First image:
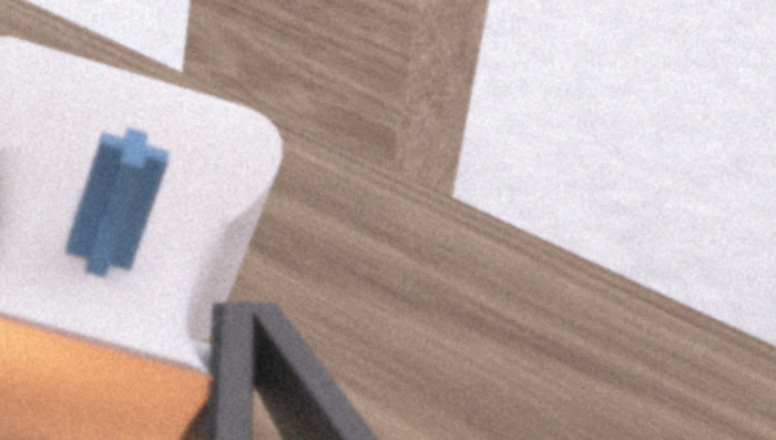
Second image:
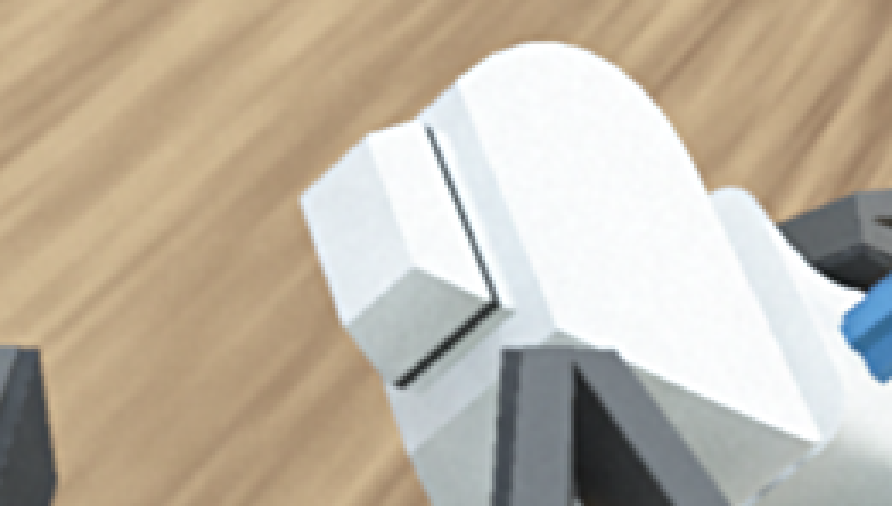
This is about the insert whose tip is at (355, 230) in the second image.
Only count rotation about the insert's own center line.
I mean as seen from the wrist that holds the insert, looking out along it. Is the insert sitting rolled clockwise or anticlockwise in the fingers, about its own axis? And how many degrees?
clockwise, 19 degrees

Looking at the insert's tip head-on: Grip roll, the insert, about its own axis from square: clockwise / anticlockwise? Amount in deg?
anticlockwise, 19 degrees

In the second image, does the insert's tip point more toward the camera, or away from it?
toward
